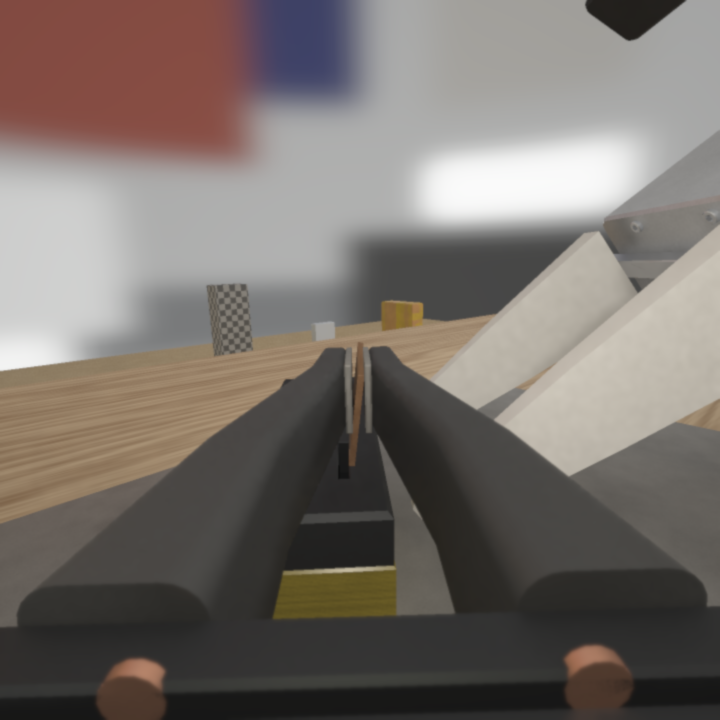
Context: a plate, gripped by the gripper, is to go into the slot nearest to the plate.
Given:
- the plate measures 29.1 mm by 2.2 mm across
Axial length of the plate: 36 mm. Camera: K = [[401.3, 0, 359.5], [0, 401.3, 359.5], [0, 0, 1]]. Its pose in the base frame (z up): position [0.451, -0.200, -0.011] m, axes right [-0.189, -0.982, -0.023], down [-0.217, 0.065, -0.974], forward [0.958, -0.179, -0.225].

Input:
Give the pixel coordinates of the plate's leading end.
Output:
(352, 442)
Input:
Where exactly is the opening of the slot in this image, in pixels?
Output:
(343, 458)
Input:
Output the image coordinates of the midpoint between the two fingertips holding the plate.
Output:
(357, 375)
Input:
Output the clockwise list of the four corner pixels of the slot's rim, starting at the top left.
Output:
(338, 442), (348, 441), (349, 478), (337, 478)
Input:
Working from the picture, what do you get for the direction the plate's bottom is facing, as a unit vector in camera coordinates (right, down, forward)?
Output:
[-0.09, 0.91, 0.41]
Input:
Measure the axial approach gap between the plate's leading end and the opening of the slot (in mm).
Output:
8
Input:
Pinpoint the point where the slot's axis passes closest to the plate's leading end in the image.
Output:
(342, 440)
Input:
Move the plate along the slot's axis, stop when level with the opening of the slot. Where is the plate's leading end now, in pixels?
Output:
(352, 459)
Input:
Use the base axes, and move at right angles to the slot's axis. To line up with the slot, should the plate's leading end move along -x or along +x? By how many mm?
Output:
2 mm +x
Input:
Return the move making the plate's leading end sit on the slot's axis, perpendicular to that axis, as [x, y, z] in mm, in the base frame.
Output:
[2.0, 3.4, 0.0]
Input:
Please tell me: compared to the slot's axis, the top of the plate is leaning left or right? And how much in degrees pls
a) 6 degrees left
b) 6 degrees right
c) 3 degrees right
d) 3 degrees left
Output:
b
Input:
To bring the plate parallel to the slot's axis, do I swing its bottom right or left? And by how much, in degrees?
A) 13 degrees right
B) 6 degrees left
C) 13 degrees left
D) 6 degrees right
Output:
D
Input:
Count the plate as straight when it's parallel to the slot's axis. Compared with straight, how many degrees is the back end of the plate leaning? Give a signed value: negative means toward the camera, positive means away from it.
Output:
-11°
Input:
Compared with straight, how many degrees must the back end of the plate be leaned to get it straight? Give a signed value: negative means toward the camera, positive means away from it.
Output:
+11°
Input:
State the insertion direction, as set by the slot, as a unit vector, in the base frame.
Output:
[0.00, 0.00, -1.00]
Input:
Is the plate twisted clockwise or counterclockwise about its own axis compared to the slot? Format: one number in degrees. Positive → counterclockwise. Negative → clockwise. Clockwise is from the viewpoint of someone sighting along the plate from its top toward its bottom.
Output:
-2
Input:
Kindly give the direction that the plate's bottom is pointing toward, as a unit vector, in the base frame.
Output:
[0.21, 0.08, -0.97]
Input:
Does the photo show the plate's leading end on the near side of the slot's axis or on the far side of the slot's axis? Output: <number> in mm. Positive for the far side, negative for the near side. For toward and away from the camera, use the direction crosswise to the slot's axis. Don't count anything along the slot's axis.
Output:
-2
